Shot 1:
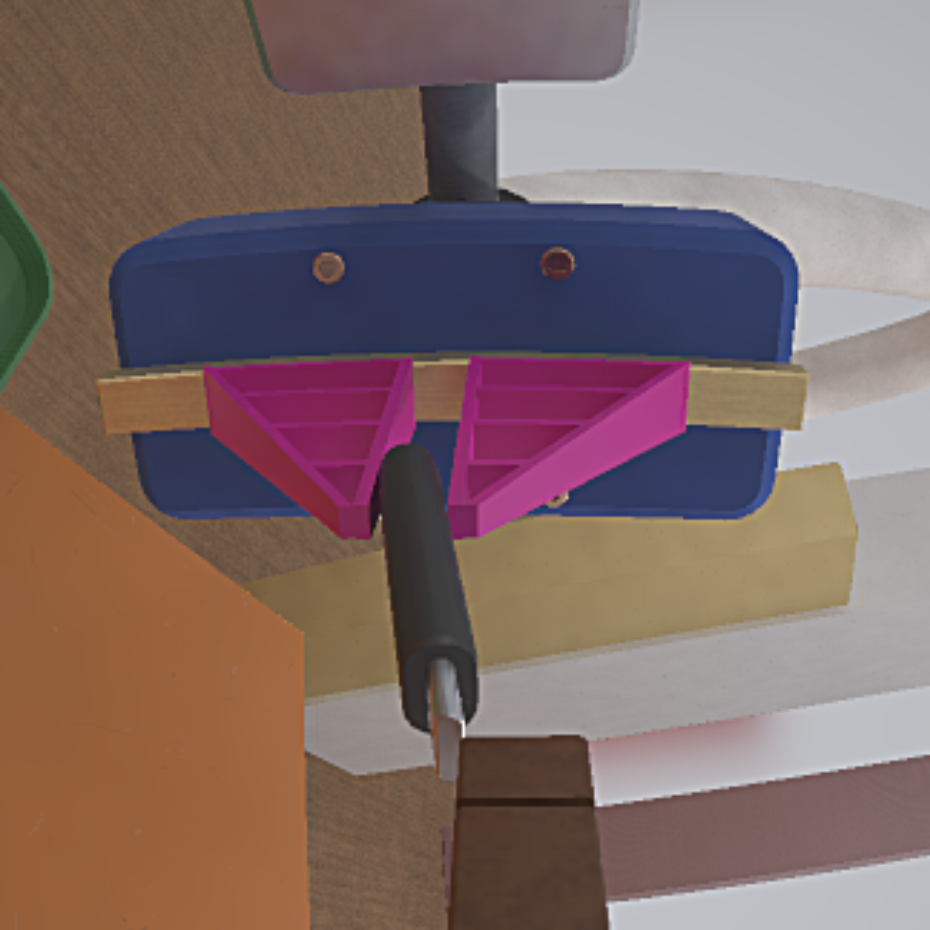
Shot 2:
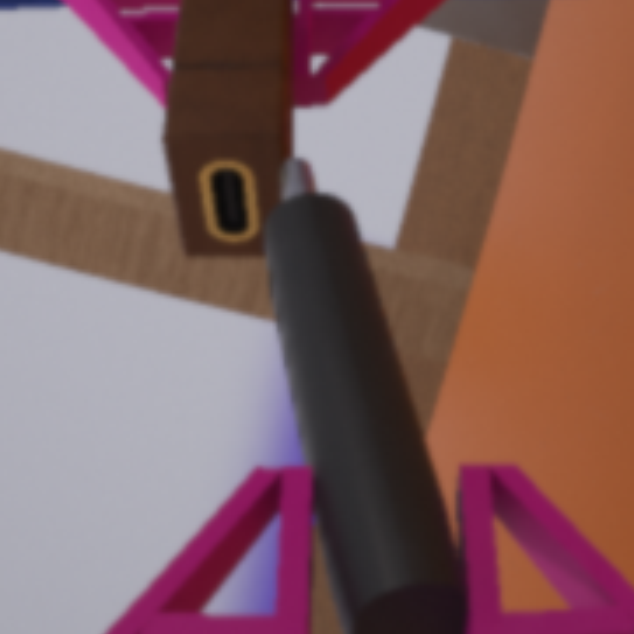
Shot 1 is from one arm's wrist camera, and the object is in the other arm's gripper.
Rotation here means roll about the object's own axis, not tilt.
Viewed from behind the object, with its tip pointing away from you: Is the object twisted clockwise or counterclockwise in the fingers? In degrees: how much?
counterclockwise, 1°
